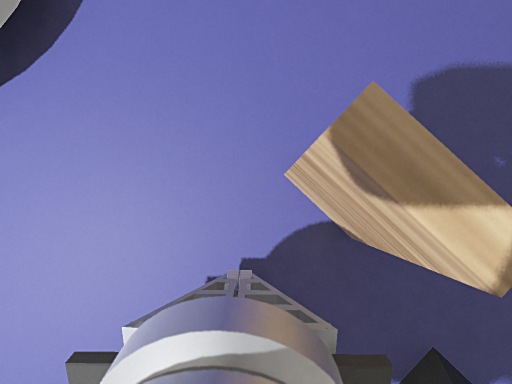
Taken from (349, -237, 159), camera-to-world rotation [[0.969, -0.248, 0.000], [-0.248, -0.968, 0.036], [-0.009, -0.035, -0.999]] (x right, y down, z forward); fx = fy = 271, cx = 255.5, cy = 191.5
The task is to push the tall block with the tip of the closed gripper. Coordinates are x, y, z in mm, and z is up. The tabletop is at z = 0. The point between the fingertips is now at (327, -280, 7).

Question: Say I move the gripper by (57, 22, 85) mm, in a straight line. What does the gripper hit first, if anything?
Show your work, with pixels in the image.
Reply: Path of the gripper's tip: (240, 286) to (420, 247)
Height above the table: 7 mm to 92 mm
After 76 mm, a finger hits the tall block at (471, 270).
Answer: The tall block

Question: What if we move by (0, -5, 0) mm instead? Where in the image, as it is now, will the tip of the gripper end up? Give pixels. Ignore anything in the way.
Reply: (242, 295)
